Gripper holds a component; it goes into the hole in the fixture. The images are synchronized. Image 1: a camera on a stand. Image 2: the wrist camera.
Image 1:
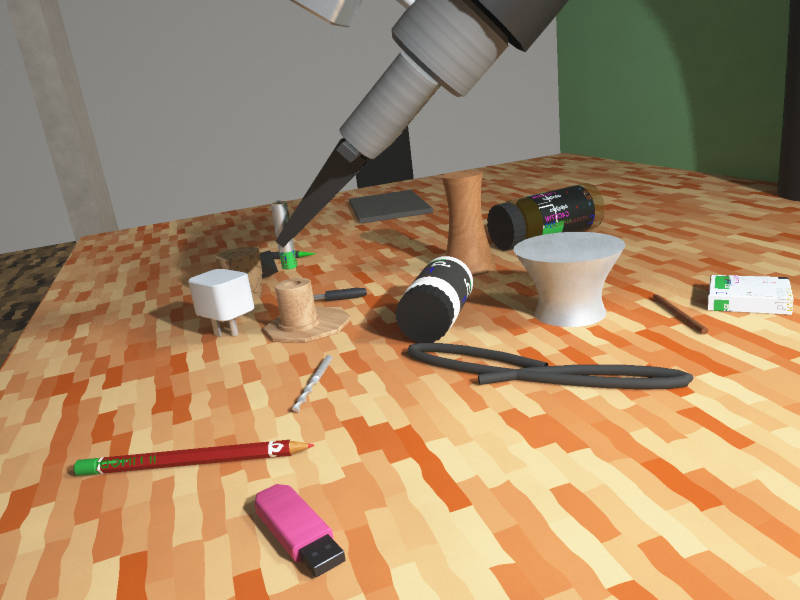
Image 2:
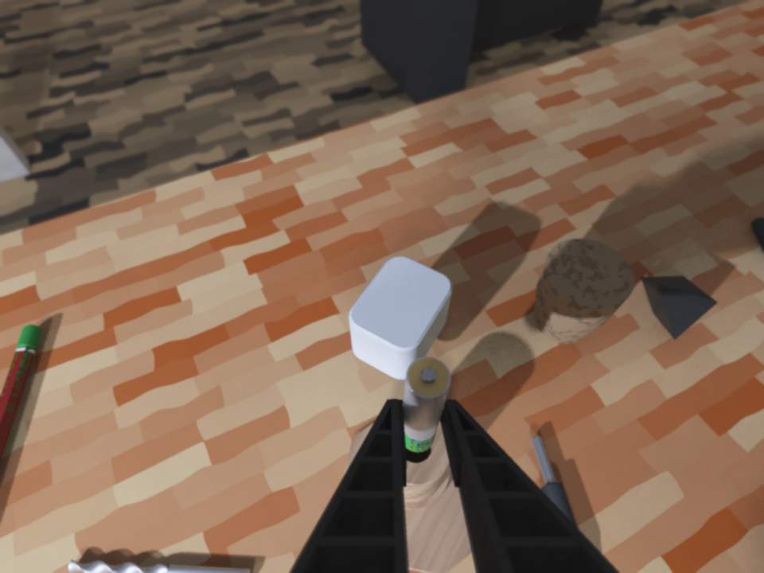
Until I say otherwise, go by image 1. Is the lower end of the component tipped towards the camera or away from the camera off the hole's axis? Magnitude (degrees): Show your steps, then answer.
If it were straight, the component would be seen about 74° from end-on
It's seen about 74° from end-on
Its tail end leans 74 - 74 = 0°
=> 0 deg

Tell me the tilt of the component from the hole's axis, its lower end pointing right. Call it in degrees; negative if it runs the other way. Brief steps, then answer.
Lower end at (289, 267)
30 mm back along its center line: (282, 223)
If it were straight, that would be at (282, 223)
The difference has a component of 0.2 px right
At about 1.55 px/mm, that's 0.2 / 1.55 = 0.1 mm
Its tail end leans asin(0.1 / 30) = 0° that way
=> 0
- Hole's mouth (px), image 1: (292, 283)
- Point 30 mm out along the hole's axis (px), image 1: (284, 240)
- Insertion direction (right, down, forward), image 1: [0.11, 0.94, 0.33]
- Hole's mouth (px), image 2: (415, 445)
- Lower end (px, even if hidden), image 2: (417, 435)
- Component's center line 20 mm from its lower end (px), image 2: (421, 412)
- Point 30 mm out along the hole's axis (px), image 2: (421, 413)
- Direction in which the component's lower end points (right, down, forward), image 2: [-0.01, 0.57, 0.82]
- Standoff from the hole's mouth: 11.3 mm
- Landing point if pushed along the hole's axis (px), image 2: (415, 445)
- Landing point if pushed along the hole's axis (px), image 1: (292, 283)

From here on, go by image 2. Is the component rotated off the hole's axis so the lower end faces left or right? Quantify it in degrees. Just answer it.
0 deg
